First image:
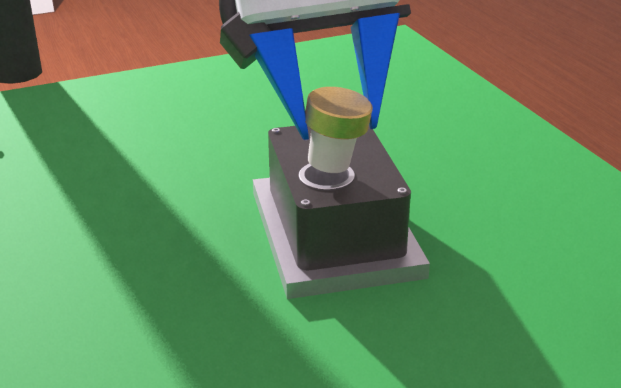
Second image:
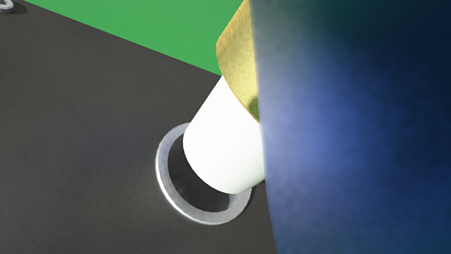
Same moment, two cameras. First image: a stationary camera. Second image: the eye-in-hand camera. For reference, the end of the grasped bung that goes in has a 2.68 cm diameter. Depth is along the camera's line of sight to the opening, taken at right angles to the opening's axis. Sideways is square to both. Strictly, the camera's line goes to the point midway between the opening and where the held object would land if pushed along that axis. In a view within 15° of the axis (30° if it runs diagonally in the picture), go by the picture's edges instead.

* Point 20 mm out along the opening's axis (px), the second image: (246, 138)
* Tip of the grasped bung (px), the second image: (222, 153)
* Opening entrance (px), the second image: (209, 167)
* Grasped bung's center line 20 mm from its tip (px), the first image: (334, 132)

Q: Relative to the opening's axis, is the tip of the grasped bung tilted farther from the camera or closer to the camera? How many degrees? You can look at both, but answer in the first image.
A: 1 deg farther
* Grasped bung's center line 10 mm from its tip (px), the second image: (242, 133)

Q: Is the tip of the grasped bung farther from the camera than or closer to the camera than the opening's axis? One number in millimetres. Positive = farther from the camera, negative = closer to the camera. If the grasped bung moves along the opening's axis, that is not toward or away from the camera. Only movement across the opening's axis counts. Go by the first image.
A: 0.4
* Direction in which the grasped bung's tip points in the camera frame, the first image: [-0.15, 0.83, 0.54]
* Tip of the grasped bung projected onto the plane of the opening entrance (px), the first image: (328, 173)
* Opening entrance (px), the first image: (326, 173)
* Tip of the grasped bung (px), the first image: (328, 161)
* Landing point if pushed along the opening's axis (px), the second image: (209, 164)
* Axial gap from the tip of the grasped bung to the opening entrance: 8.2 mm

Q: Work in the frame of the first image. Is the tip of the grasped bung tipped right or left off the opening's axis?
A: Left

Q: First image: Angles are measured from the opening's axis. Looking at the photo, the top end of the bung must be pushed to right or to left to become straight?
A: left

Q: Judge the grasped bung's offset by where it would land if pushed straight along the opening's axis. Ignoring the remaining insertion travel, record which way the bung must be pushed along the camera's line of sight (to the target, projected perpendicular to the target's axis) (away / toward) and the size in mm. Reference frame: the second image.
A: Toward, 0.7 mm

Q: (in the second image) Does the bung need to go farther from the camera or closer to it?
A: Closer to the camera, by 0.7 mm.

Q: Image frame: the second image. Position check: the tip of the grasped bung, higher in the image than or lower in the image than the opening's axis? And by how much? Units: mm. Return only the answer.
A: 0.9 mm higher

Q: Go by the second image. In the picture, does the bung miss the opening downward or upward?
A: It misses upward in the picture.
